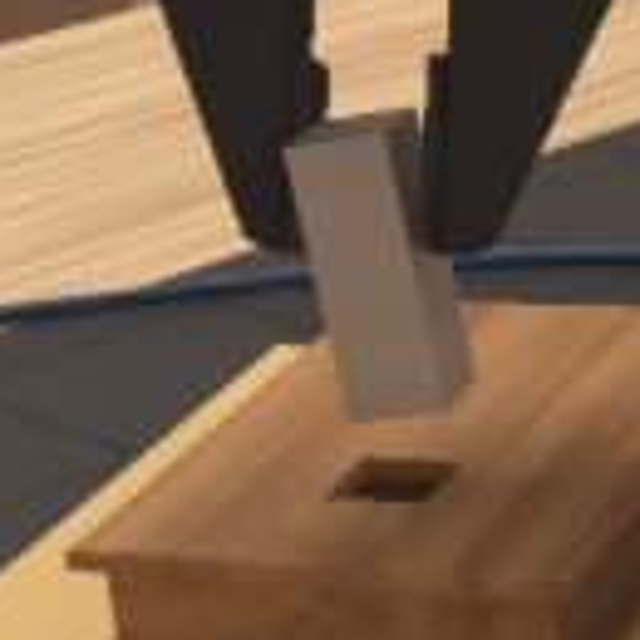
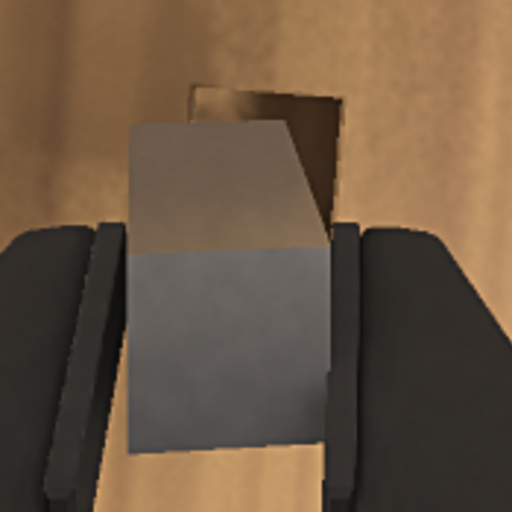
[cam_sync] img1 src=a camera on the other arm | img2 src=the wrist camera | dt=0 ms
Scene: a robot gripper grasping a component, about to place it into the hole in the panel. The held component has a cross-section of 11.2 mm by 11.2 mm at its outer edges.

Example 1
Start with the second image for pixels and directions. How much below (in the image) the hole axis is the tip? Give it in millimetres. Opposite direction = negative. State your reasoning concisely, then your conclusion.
Tip at (207, 197), hole at (261, 166)
Gap along the axis ≈ 9.2 mm
Pushed straight in, it lands at (217, 166)
Its miss has a component of 0.9 px up in the image
Scale that way ≈ 12.61 px/mm
Offset = 0.9 / 12.61 = 0.1 mm
=> -0.1
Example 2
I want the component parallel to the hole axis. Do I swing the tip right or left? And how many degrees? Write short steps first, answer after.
Tip at (207, 197)
30 mm back along its center line: (229, 346)
If it were straight, that would be at (162, 342)
The difference has a component of 66.4 px right
At about 18.04 px/mm, that's 66.4 / 18.04 = 3.7 mm
Its back end leans asin(3.7 / 30) = 7° that way, so its tip points left
=> 7° right
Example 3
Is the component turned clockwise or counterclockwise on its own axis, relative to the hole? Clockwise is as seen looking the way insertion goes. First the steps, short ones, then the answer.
Across its tip, its midline runs from (129, 200) to (284, 195)
Matched to the hole, that would run from (130, 194) to (283, 200)
So it's rolled about 4° counterclockwise
=> counterclockwise
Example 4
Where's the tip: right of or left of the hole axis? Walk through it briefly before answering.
Tip at (207, 197), hole at (261, 166)
Gap along the axis ≈ 9.2 mm
Pushed straight in, it lands at (217, 166)
Its miss has a component of 44.7 px left
Scale that way ≈ 12.78 px/mm
Offset = 44.7 / 12.78 = 3.5 mm
=> left
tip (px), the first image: (413, 400)
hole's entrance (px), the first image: (391, 479)
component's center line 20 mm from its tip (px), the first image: (372, 223)
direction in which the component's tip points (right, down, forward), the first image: [0.22, 0.94, 0.27]
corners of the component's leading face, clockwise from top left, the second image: (129, 124), (284, 119), (283, 269), (129, 276)
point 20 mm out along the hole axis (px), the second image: (246, 241)
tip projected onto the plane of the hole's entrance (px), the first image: (422, 479)
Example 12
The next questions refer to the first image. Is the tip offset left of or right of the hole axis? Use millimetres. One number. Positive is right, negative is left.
3.3
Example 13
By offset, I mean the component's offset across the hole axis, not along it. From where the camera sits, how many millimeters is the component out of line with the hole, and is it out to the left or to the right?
3.3 mm, to the right
